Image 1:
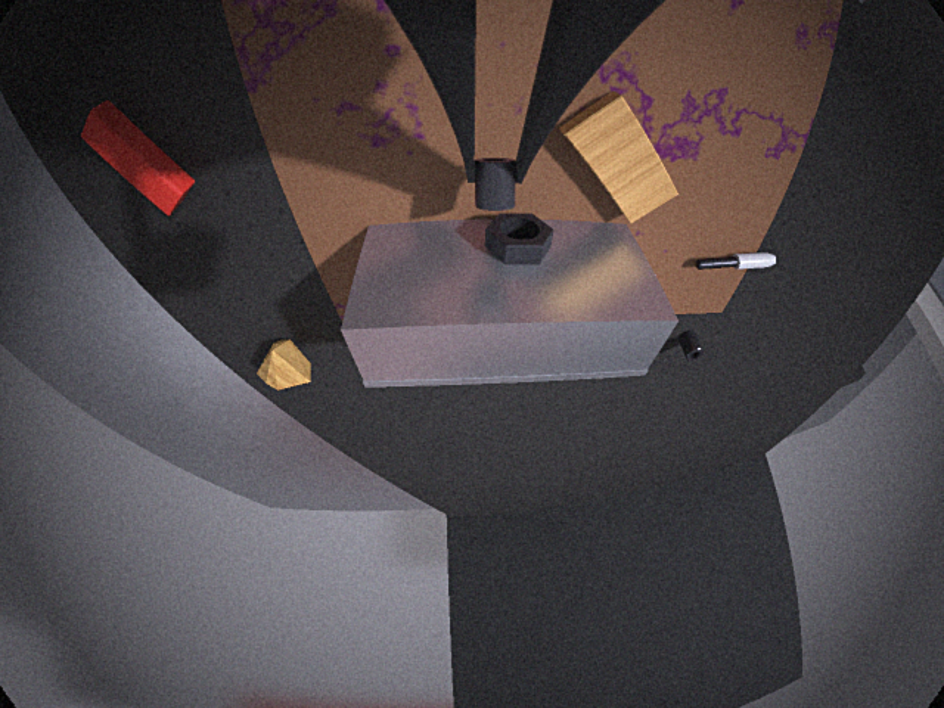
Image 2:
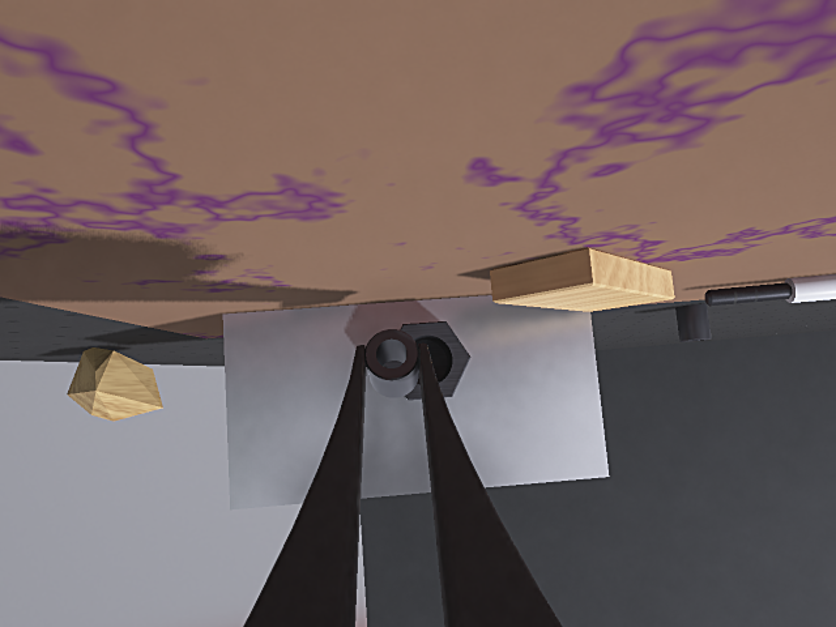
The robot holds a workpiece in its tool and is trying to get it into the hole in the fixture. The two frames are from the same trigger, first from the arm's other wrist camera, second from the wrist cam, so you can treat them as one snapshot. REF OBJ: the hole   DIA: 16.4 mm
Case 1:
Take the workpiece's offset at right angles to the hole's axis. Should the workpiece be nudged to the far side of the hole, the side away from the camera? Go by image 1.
Yes
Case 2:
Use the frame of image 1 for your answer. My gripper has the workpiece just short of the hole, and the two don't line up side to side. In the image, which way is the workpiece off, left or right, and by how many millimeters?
Left, 10.4 mm
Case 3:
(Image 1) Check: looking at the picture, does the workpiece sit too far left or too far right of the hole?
Too far left
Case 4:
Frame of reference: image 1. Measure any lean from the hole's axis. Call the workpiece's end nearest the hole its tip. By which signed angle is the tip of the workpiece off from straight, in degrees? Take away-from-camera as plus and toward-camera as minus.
-16°
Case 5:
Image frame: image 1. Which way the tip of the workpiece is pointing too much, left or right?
It points too much to the right.
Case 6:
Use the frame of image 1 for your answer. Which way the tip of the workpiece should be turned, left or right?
It should be turned to the left.
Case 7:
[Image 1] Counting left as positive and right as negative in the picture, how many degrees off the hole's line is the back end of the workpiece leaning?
4°
